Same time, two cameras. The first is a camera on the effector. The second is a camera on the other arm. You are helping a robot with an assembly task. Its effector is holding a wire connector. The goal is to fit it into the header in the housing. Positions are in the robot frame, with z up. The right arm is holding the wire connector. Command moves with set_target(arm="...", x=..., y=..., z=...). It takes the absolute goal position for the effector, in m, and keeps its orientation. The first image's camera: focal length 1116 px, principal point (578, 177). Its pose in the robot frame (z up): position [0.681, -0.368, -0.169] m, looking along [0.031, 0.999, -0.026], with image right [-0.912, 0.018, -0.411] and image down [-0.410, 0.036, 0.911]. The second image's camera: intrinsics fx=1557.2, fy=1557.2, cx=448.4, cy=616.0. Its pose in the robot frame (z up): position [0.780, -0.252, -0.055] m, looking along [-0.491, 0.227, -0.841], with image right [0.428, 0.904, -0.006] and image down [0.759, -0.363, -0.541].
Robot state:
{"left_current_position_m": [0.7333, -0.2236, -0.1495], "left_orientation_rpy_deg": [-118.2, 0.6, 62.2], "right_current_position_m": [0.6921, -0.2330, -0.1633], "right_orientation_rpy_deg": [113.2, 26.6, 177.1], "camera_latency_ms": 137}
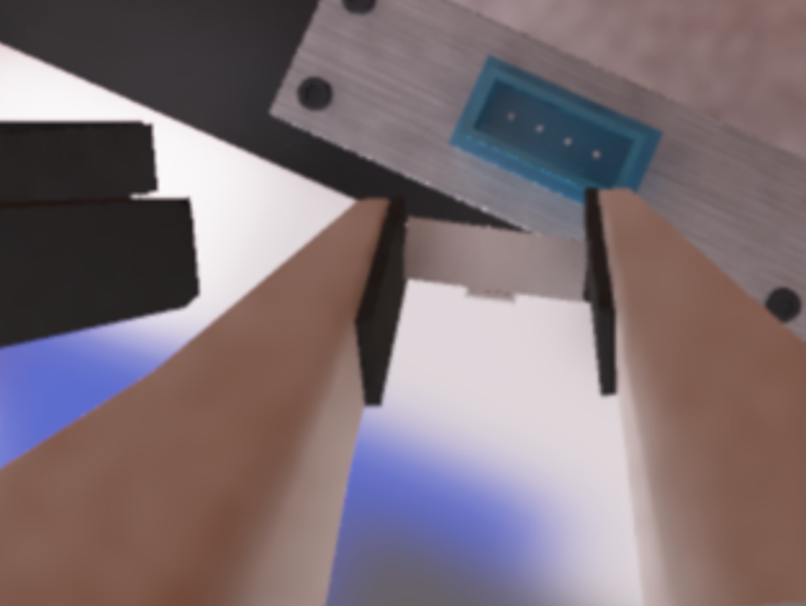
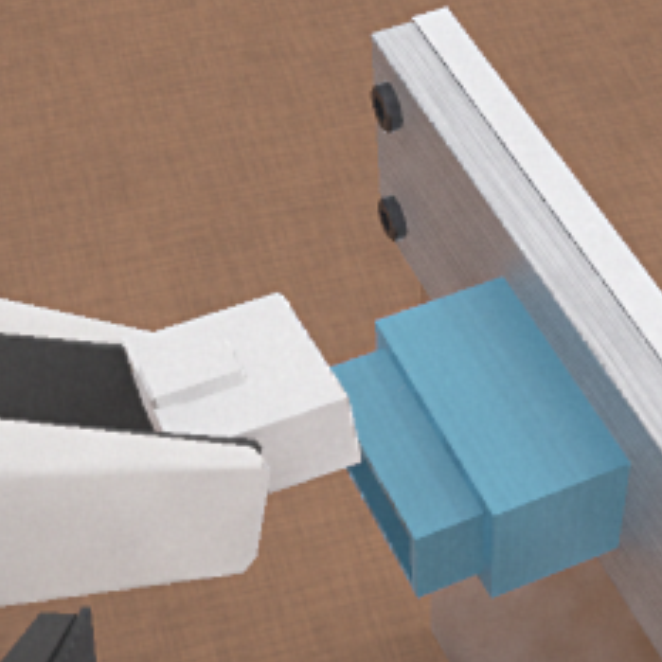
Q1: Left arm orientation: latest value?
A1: [-118.2, 0.6, 62.2]
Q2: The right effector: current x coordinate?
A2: 0.6921
